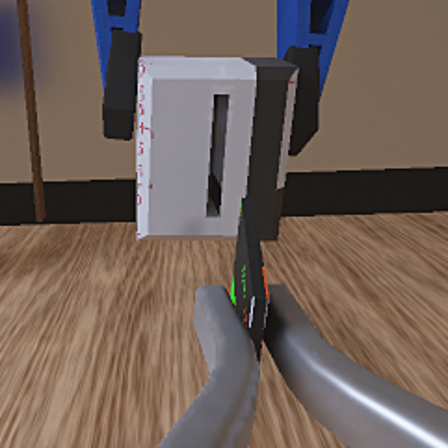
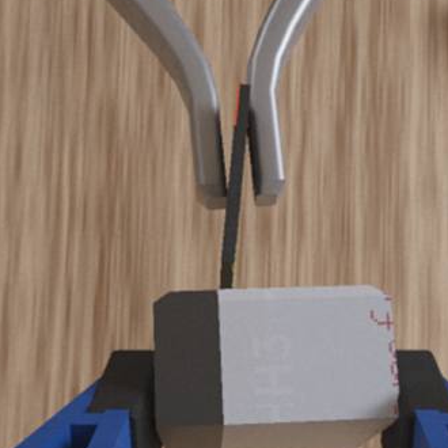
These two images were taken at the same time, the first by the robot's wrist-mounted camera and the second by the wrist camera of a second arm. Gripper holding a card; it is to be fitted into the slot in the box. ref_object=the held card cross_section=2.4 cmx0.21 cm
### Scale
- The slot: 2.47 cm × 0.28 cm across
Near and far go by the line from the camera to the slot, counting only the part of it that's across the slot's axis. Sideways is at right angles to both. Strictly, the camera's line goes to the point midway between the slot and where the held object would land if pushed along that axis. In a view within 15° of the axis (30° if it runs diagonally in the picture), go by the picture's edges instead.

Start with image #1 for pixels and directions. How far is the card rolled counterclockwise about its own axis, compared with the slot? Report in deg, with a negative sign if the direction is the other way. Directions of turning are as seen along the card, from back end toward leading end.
0
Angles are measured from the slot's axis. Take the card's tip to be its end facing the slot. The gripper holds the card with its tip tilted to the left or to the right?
The tip is tilted to the right.
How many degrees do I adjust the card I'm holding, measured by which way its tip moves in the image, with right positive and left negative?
-9°
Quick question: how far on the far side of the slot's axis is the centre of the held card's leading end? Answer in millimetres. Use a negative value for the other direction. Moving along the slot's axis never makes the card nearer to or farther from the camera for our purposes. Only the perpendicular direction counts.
+16.3
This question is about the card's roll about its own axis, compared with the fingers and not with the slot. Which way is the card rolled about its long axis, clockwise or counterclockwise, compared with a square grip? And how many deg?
1 deg counterclockwise
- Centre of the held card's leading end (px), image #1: (240, 254)
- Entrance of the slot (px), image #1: (217, 158)
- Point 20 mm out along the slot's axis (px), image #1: (235, 191)
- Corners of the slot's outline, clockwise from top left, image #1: (214, 94), (229, 94), (219, 217), (205, 217)
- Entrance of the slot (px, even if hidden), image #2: (260, 320)
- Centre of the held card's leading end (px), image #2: (225, 293)
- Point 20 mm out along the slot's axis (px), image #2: (253, 190)
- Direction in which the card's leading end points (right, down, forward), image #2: [-0.07, 0.95, -0.31]
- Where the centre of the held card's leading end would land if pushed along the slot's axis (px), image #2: (228, 348)
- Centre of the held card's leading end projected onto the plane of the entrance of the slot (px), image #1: (232, 235)
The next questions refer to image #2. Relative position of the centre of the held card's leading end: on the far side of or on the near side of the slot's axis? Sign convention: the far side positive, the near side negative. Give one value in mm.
+16.0
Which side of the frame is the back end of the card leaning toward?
Right
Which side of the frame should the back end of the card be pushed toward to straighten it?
Left
